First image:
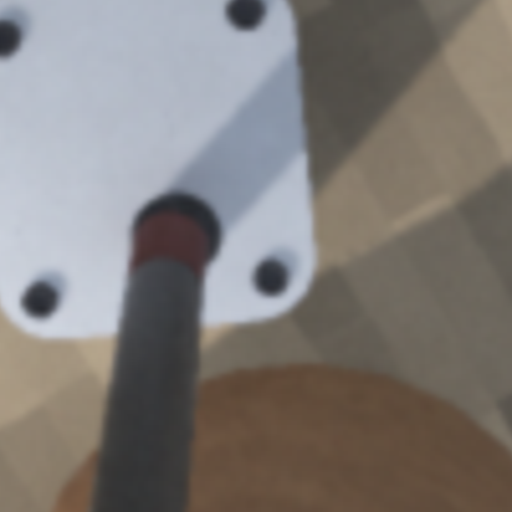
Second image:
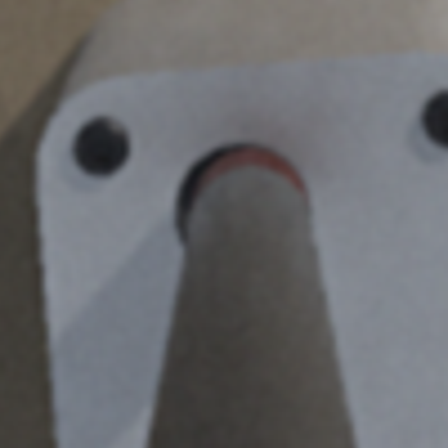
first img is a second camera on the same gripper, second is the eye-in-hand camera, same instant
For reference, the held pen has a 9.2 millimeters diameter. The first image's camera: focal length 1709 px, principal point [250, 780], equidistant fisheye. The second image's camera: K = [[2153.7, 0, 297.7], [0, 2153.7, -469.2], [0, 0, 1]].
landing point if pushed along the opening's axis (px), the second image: [250, 203]
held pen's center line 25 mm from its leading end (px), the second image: [250, 253]
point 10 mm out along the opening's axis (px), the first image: [172, 259]
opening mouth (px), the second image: [242, 212]
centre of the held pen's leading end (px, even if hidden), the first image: [170, 243]

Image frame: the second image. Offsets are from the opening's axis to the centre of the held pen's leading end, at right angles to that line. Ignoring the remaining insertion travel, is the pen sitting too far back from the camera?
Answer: No.

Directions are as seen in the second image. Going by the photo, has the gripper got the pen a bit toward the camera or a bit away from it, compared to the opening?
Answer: A bit toward the camera, 0.8 mm.
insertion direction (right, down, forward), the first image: [0.00, -0.56, 0.83]
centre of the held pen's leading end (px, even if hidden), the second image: [250, 206]

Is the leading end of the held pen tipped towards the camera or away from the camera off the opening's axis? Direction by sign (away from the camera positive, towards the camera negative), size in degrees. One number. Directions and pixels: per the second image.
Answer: 9

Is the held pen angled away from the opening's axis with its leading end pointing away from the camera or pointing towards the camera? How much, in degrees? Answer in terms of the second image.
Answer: 9° away
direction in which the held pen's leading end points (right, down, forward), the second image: [-0.02, 0.18, 0.98]

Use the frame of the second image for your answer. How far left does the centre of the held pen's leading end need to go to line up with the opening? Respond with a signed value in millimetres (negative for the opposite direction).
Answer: 0.7

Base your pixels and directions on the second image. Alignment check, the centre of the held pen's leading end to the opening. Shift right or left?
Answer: left
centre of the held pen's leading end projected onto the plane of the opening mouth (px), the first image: [170, 241]
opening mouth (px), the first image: [176, 236]
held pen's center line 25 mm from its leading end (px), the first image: [158, 341]
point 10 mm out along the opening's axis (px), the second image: [239, 251]
